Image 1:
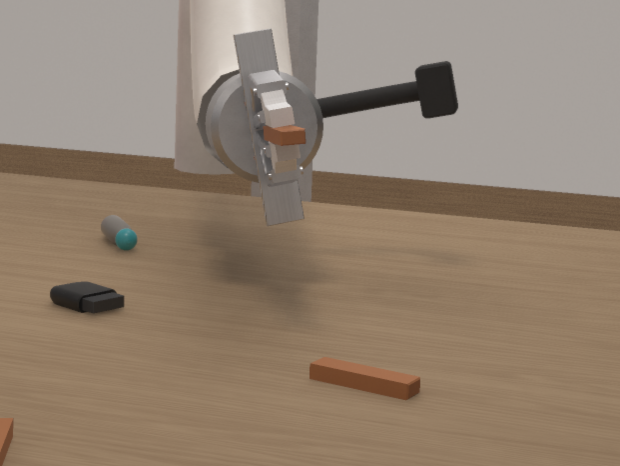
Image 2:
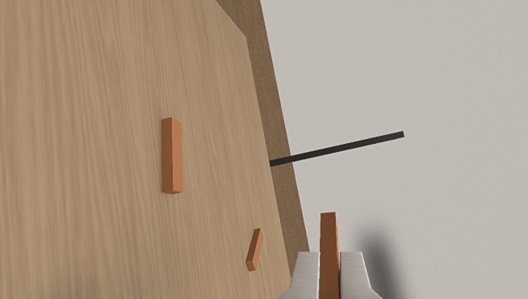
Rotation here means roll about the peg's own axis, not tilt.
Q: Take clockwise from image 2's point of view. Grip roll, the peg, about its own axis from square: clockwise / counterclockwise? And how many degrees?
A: Counterclockwise, 6 deg
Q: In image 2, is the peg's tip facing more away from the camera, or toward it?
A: Away
